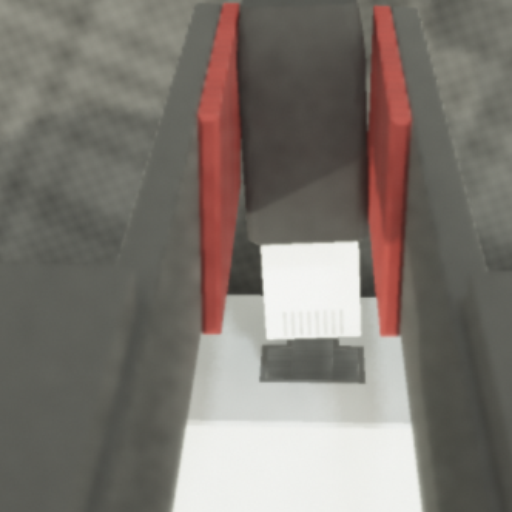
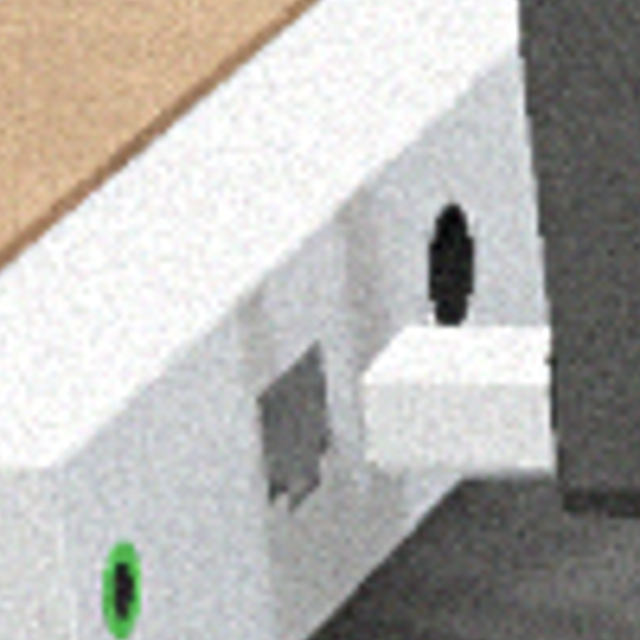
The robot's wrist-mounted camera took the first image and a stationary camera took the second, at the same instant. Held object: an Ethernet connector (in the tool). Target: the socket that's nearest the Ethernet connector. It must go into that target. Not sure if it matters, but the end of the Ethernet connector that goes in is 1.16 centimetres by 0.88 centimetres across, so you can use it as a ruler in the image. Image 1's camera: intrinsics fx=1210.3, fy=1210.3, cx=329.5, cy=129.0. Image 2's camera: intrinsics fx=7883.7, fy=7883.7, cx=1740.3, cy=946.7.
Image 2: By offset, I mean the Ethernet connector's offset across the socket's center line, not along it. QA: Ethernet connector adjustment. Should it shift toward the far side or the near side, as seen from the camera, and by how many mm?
Far side, 1 mm

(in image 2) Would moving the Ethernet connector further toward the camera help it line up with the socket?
No

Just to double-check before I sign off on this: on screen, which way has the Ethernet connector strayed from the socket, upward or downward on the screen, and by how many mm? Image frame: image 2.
Upward, 2 mm

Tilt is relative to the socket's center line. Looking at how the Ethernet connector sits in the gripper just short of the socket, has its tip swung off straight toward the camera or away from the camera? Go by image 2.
Its tip has swung 3.4° toward the camera.

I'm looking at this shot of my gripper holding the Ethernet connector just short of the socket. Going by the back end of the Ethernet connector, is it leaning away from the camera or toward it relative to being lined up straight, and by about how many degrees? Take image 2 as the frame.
Away from the camera, 3.4°

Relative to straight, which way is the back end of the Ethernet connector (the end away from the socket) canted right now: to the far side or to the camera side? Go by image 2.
Far side
